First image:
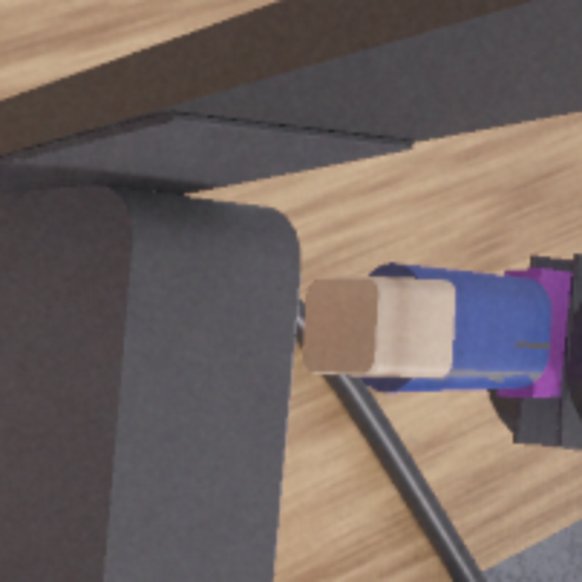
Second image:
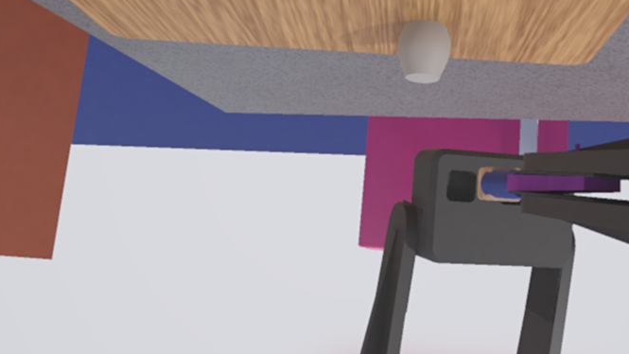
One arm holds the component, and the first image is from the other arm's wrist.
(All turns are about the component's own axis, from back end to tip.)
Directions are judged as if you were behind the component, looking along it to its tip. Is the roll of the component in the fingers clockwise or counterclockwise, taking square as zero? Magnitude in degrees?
0°
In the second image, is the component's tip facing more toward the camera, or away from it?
Away
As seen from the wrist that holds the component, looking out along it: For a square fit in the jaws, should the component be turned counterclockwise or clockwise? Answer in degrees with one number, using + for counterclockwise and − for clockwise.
0
